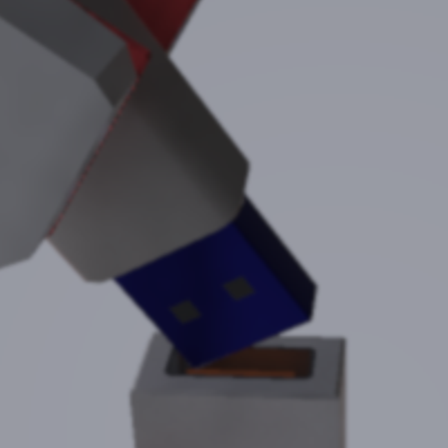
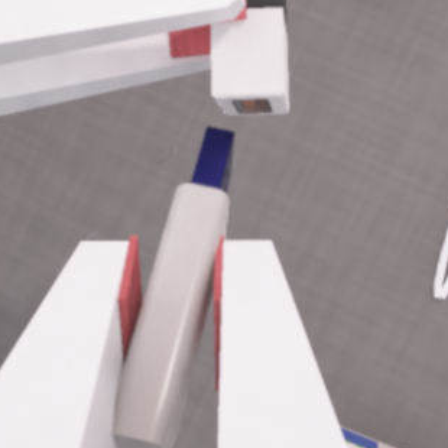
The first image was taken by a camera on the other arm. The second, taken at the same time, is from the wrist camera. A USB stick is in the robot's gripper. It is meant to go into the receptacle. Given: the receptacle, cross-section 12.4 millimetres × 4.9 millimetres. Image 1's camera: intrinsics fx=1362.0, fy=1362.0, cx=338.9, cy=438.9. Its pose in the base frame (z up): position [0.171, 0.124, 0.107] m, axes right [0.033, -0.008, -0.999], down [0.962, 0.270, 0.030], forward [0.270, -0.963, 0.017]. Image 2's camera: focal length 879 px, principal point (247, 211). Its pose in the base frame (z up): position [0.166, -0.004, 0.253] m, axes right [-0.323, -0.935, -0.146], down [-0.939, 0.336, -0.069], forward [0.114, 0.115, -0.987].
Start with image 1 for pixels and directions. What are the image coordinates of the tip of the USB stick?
(256, 329)
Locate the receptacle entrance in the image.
(241, 361)
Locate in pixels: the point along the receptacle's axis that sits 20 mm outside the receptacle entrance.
(230, 148)
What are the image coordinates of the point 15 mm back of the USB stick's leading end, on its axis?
(145, 198)
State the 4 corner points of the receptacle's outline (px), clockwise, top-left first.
(176, 346), (312, 349), (308, 378), (167, 374)
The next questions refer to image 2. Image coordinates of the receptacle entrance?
(252, 106)
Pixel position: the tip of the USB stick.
(219, 150)
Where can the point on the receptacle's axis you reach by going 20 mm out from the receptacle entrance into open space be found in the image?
(255, 233)
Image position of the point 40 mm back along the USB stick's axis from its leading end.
(156, 382)
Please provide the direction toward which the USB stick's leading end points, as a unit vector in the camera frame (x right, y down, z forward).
[0.20, -0.82, 0.53]
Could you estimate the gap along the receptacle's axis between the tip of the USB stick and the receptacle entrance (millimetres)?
6.5 mm
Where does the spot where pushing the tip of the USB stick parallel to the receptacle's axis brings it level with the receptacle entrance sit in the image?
(218, 109)
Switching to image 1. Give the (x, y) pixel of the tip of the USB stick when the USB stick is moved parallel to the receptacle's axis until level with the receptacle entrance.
(259, 395)
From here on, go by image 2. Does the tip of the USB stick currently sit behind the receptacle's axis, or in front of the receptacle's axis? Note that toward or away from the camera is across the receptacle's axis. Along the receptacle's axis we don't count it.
Behind
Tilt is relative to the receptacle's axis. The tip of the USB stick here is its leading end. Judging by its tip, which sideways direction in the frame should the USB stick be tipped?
Left
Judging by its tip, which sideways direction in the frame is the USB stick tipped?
Right
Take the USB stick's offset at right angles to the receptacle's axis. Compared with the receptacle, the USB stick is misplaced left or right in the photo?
Left
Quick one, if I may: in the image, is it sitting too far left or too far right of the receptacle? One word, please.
left
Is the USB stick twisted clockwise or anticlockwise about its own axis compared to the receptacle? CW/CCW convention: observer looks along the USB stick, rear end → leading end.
Clockwise
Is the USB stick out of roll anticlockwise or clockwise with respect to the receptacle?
Clockwise
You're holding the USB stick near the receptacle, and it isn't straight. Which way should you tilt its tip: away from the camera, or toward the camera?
toward
